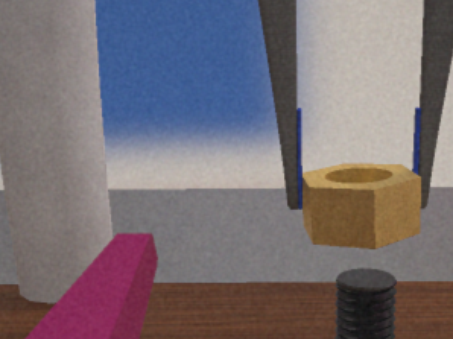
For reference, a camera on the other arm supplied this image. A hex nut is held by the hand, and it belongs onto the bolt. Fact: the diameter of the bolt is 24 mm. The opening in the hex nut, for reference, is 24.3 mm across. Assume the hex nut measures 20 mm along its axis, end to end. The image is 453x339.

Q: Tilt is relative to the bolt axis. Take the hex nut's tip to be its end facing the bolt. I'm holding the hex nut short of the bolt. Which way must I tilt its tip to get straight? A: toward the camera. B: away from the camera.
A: A
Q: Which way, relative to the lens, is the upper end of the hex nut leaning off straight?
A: Toward the lens
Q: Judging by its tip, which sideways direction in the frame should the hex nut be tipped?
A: Left
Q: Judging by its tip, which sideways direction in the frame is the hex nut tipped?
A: Right
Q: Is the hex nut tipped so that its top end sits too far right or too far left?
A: left
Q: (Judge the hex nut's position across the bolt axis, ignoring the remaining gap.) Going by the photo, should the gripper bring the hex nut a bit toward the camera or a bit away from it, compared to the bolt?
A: A bit away from the camera, 6.5 mm.
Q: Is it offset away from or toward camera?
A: Toward
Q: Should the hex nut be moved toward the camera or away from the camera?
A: away from the camera
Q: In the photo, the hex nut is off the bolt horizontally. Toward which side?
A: The left side
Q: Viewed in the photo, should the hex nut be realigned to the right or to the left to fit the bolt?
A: Right
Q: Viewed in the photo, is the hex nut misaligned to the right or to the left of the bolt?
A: Left
